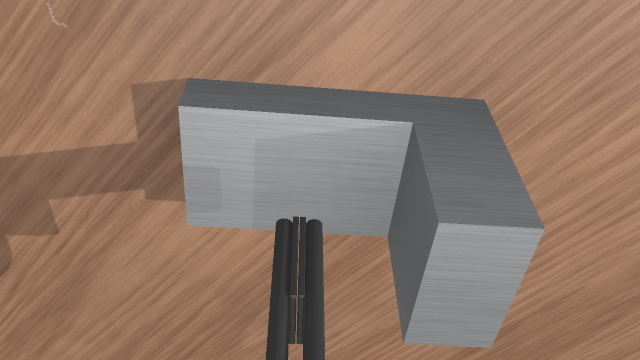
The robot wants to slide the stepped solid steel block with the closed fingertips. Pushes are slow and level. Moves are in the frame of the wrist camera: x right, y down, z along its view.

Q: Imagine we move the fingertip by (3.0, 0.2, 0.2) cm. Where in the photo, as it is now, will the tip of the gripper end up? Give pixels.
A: (433, 250)

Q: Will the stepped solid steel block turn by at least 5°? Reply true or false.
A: false
